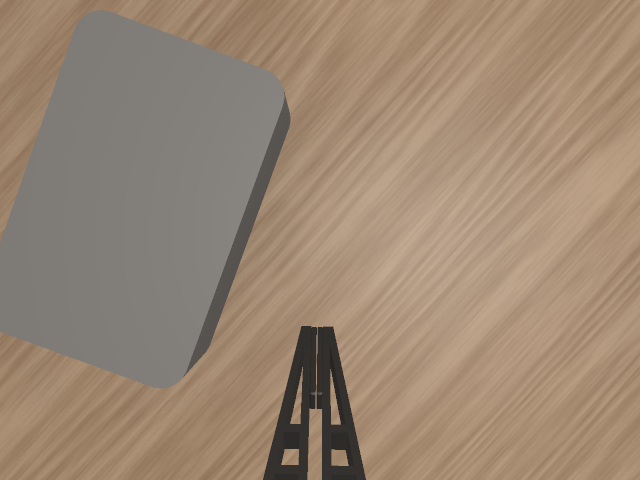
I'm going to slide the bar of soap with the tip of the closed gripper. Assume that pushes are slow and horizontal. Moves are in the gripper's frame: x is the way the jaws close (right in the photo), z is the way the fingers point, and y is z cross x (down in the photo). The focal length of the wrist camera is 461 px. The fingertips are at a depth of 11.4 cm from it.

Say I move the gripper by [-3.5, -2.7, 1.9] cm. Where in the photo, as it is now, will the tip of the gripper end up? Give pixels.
[177, 198]

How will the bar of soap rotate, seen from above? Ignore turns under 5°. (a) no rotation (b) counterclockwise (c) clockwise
b
